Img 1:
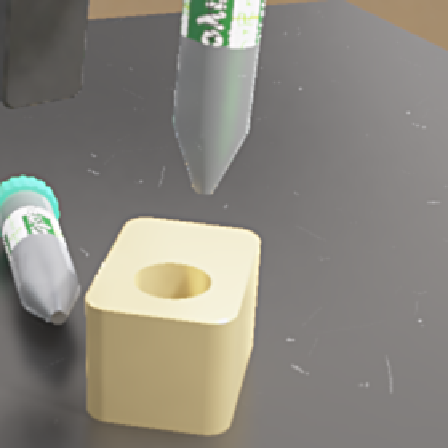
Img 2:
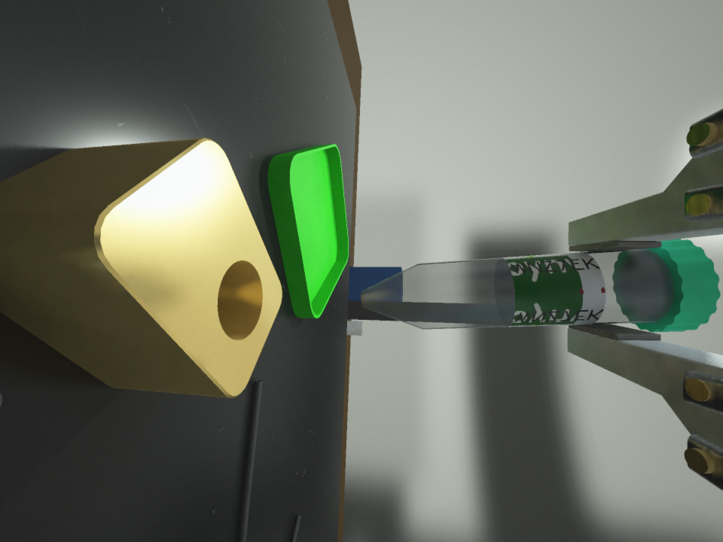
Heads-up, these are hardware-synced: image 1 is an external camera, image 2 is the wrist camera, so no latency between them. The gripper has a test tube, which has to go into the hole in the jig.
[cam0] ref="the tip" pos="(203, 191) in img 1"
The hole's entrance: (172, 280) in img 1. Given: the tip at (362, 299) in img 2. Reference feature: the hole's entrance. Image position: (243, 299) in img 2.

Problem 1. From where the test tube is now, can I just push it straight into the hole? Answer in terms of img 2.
No. Swing the test tube's tail end 4.0° toward the bottom of the picture, pivoting on its tip. Shift the test tube 1.4 mm toward the bottom of the picture and 16.1 mm toward the viewer. Then push it straight in.
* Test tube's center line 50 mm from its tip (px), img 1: (219, 44)
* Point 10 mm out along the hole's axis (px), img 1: (173, 256)
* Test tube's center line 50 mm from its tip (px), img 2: (495, 292)
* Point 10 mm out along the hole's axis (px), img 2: (268, 300)
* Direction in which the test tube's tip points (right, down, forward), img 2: [-0.98, 0.06, 0.17]
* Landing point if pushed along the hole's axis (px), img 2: (264, 296)
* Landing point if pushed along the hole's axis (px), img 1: (198, 298)
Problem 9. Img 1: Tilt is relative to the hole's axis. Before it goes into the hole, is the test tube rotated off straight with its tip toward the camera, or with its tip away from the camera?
It's rotated with its tip toward the camera.
